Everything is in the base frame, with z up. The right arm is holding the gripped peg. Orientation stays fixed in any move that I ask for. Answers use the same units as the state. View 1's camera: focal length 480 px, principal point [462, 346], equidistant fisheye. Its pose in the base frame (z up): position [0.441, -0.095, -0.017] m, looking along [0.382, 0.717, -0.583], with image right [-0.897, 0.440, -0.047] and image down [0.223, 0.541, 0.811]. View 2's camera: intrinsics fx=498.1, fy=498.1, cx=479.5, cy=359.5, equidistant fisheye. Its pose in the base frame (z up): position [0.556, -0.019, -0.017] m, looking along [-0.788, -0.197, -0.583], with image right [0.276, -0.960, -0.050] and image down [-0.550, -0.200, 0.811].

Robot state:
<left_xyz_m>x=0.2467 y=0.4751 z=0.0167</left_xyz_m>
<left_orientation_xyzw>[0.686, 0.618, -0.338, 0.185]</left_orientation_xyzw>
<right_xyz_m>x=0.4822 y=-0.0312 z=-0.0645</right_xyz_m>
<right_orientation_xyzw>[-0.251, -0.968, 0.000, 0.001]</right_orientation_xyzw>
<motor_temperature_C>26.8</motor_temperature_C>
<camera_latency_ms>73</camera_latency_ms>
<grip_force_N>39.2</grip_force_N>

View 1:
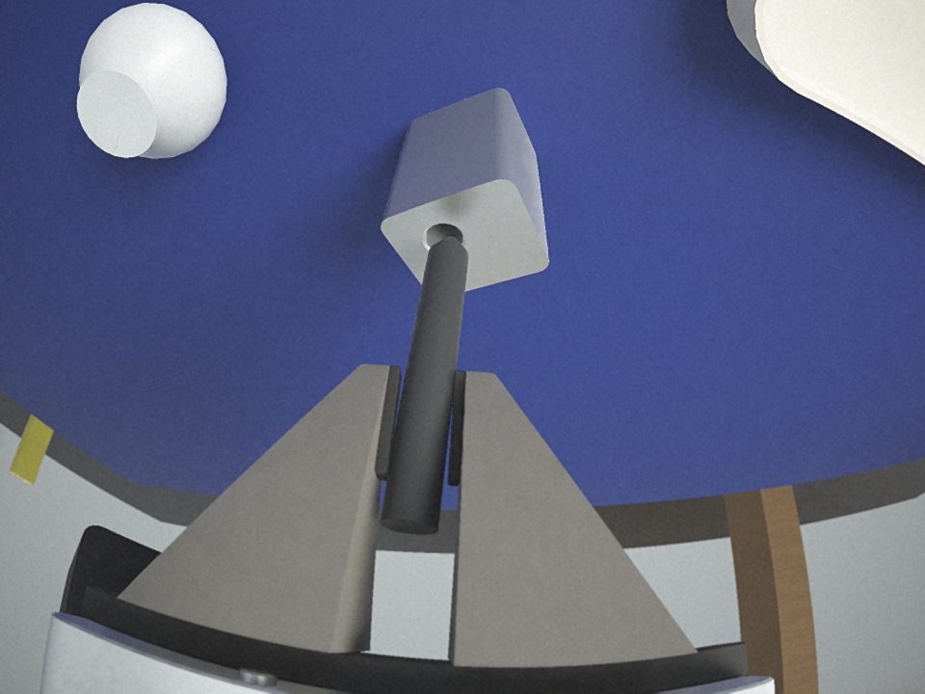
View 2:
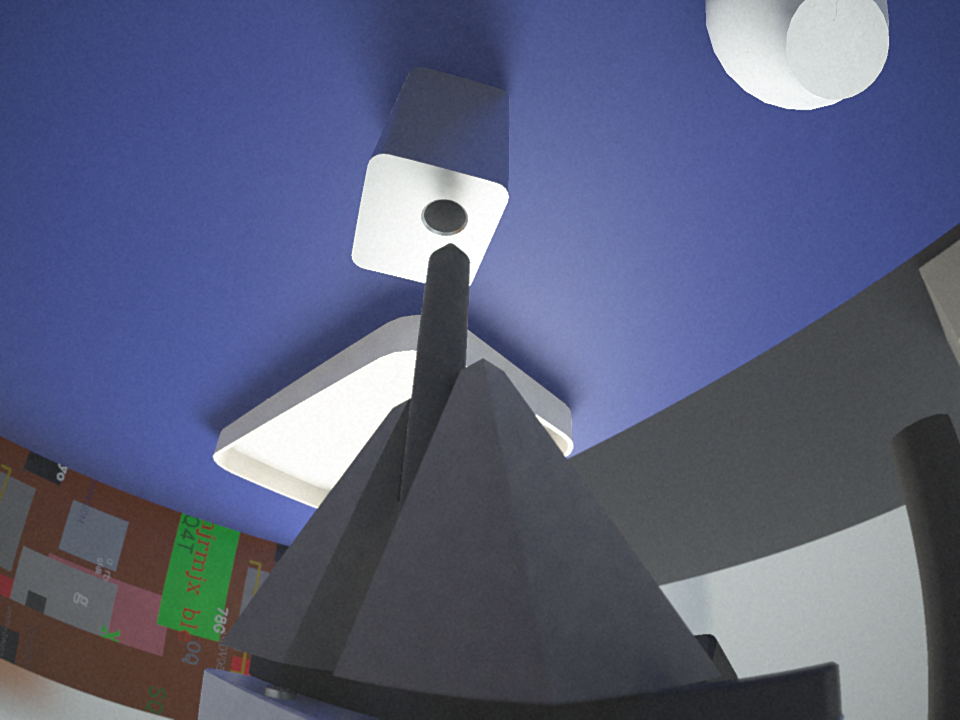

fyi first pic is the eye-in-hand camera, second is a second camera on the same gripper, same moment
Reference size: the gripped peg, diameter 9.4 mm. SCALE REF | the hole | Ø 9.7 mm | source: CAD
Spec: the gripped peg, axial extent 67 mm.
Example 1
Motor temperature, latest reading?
26.8 C

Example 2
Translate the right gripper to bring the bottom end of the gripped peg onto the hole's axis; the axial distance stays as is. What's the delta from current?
x=0.0038 y=0.0029 z=0.0000
